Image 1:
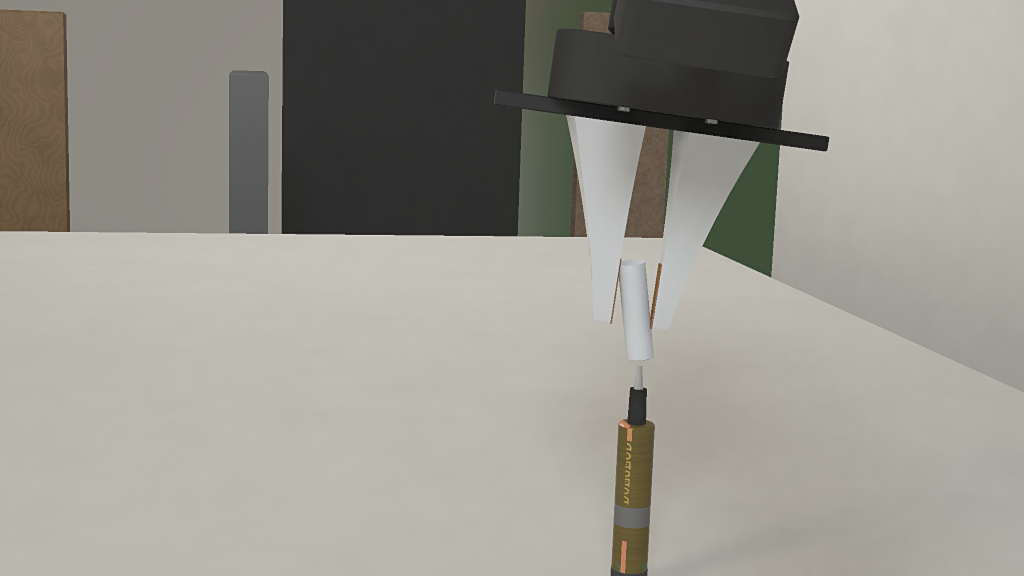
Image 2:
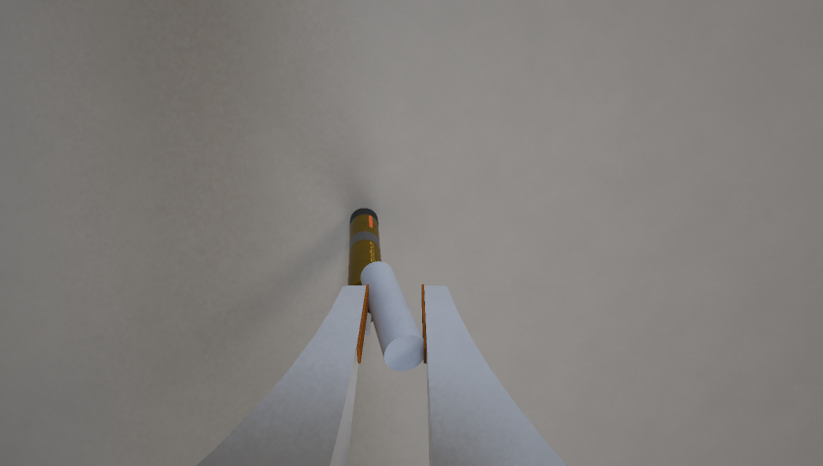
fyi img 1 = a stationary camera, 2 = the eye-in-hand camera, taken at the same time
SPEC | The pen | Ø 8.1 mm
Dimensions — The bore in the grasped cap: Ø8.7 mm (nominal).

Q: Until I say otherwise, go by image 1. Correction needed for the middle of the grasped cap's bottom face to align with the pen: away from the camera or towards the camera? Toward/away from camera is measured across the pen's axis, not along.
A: away
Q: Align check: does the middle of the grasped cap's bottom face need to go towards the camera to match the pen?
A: no
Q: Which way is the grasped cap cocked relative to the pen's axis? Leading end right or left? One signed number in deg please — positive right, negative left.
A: +8
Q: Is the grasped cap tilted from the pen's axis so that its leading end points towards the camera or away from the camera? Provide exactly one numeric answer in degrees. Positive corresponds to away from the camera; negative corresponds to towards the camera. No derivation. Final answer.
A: +4
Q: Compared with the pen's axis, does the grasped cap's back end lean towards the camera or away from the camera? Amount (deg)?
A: 4° towards
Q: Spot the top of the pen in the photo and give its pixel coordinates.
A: (639, 365)
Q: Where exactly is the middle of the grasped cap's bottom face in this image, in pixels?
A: (640, 357)
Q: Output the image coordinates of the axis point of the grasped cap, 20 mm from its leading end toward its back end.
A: (635, 309)
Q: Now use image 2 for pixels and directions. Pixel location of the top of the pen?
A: (366, 333)
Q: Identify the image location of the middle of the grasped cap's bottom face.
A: (377, 275)
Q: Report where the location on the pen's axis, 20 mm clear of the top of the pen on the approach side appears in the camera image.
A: (367, 371)
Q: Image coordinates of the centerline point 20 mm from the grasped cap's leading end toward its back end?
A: (389, 309)
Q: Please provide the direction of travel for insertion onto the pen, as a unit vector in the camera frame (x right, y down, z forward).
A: [-0.11, -0.46, 0.88]
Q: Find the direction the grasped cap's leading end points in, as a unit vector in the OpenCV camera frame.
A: [-0.25, -0.40, 0.88]
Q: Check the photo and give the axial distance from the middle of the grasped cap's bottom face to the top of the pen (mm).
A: 10.6
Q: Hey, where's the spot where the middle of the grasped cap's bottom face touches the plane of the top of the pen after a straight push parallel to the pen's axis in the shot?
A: (375, 259)
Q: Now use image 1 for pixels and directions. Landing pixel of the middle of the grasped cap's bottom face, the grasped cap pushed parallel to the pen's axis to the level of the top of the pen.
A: (638, 383)
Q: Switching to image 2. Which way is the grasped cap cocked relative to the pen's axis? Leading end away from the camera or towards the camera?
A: away
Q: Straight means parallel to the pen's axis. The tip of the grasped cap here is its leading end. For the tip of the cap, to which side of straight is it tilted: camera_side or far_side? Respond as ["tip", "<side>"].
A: ["tip", "far_side"]
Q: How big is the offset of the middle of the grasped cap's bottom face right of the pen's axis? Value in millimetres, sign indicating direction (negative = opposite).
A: +4.4
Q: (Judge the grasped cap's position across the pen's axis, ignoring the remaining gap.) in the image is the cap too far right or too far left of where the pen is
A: too far right
